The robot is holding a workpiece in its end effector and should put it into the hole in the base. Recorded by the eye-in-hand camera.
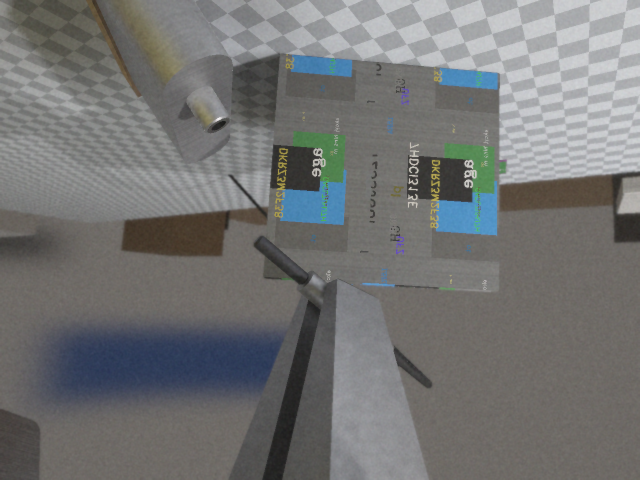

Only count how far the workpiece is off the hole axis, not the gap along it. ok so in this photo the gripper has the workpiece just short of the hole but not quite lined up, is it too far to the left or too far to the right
too far to the left
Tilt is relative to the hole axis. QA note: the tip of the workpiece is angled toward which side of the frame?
Left
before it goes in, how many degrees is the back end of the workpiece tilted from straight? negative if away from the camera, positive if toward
-12°
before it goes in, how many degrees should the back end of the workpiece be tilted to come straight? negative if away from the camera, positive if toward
+12°
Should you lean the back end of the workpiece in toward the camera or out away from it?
toward
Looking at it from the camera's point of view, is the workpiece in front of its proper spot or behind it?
front
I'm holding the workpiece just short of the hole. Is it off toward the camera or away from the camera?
It's off toward the camera.
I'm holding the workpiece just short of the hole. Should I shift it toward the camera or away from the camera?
I should shift it away from the camera.
